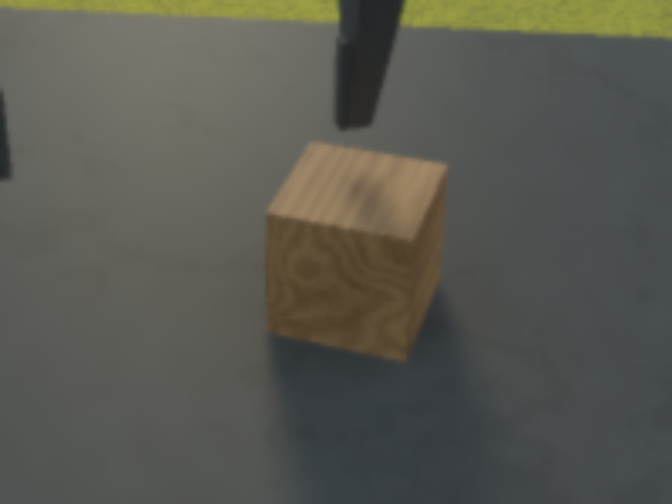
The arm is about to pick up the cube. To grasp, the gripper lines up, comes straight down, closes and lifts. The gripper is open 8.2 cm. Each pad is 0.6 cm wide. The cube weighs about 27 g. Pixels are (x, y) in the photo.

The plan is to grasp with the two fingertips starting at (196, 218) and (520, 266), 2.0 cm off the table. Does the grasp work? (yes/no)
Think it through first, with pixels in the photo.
Way in: clear.
The fingers overlap it by 1.5 cm from their tips.
Width at the pads: 3.5 cm
Once gripped, the pads press on it head-on.
Weight: about 27 g
Center of mass: (357, 248), 0.1 cm horizontally from the middle of where it's gripped
The pads can hold that.
Answer: yes
